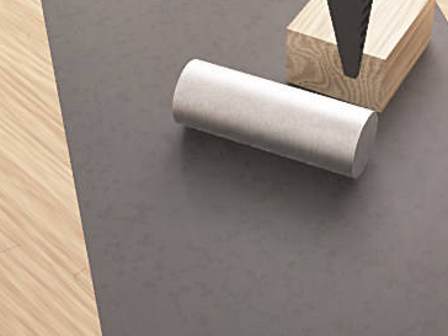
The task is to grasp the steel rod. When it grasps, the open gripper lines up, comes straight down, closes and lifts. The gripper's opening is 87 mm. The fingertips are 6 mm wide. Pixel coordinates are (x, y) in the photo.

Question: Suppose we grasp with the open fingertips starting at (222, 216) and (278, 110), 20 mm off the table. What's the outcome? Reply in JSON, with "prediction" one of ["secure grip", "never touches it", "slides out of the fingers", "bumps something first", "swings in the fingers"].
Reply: {"prediction": "bumps something first"}
